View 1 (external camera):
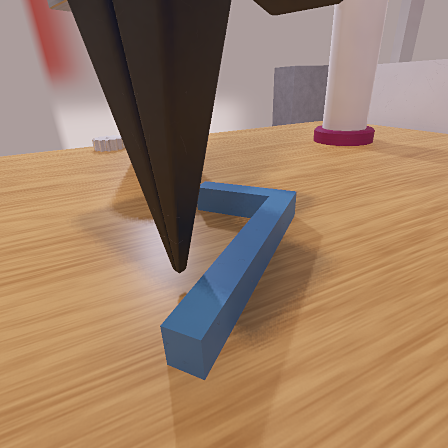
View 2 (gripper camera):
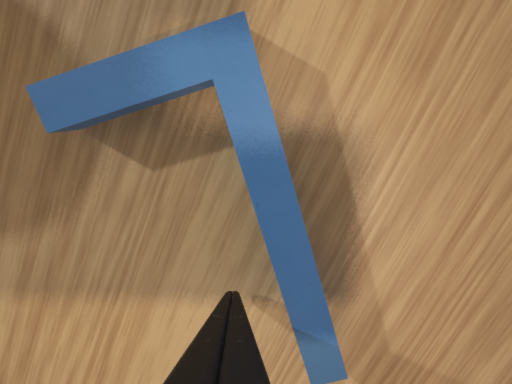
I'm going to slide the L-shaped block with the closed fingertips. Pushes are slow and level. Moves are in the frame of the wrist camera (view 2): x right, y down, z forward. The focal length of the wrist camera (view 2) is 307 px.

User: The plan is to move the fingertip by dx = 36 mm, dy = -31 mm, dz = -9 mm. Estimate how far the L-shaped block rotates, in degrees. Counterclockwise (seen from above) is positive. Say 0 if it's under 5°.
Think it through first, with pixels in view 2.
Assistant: The push goes from (232, 294) to (320, 224).
In view 2, it goes mostly right.
The center of mass is at (241, 184).
The push's line passes below the center of mass.
Pushing right, below the center of mass, turns it counterclockwise.
Answer: 20

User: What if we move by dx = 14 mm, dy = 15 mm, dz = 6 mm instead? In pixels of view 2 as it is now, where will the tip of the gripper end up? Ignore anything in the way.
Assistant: (264, 323)

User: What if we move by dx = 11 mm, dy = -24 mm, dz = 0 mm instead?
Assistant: (258, 239)
